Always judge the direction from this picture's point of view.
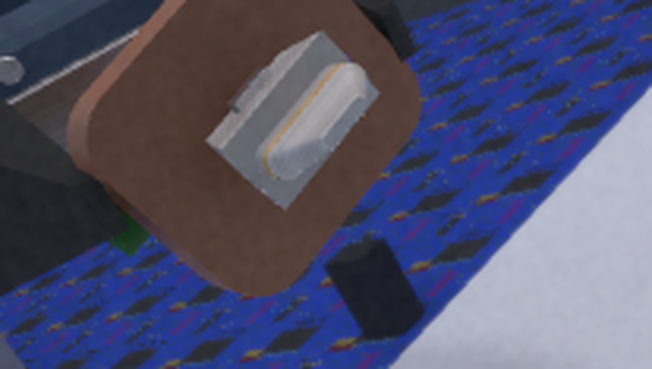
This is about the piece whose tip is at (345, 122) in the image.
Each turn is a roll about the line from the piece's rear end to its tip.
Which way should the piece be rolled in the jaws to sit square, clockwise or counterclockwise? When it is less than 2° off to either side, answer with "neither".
clockwise
